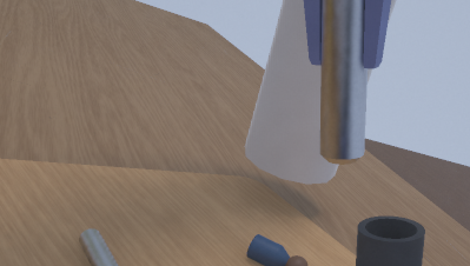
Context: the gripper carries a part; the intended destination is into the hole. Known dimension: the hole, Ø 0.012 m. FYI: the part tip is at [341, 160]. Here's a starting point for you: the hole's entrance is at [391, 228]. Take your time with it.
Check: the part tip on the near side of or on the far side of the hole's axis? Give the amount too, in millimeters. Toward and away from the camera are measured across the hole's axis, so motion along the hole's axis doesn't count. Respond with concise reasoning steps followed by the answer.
Tip at [341, 160], hole at [391, 228]
Gap along the axis ≈ 10.6 mm
Pushed straight in, it lands at [340, 198]
Its miss has a component of 26.8 px to the far side
Scale that way ≈ 1.46 px/mm
Offset = 26.8 / 1.46 = 18.4 mm
=> far side, 18.4 mm

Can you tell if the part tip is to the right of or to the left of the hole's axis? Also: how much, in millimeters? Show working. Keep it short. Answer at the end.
Tip at [341, 160], hole at [391, 228]
Gap along the axis ≈ 10.6 mm
Pushed straight in, it lands at [340, 198]
Its miss has a component of 52.2 px left
Scale that way ≈ 4.06 px/mm
Offset = 52.2 / 4.06 = 12.9 mm
=> left, 12.9 mm

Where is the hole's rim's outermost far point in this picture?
[390, 218]

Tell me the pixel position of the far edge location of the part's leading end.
[342, 155]

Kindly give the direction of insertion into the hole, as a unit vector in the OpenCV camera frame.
[0.00, 0.93, 0.38]

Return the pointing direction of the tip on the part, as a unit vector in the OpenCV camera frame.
[0.01, 0.92, 0.38]

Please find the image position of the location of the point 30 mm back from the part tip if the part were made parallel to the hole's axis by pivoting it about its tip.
[346, 38]
